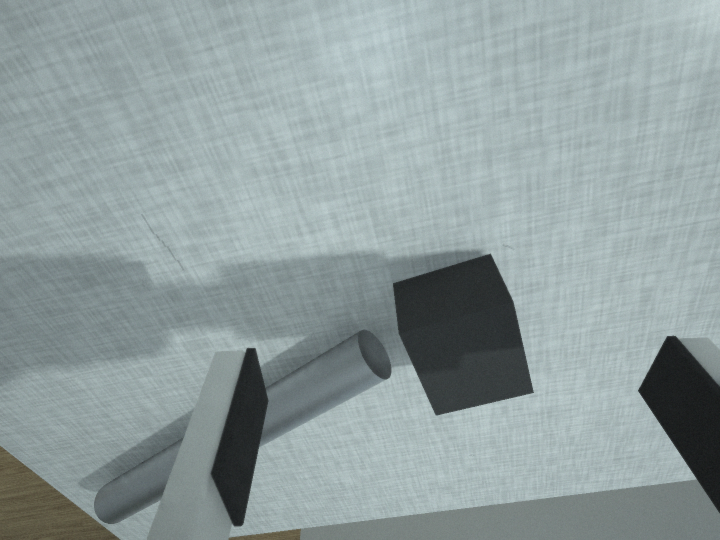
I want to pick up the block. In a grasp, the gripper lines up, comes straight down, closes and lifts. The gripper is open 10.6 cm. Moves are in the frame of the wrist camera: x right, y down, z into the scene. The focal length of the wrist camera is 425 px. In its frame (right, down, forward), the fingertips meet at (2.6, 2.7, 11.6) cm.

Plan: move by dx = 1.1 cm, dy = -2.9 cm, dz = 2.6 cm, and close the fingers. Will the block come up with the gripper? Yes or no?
No

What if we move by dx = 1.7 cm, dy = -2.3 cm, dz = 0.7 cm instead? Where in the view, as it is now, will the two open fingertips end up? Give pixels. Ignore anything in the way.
(326, 289) and (691, 278)
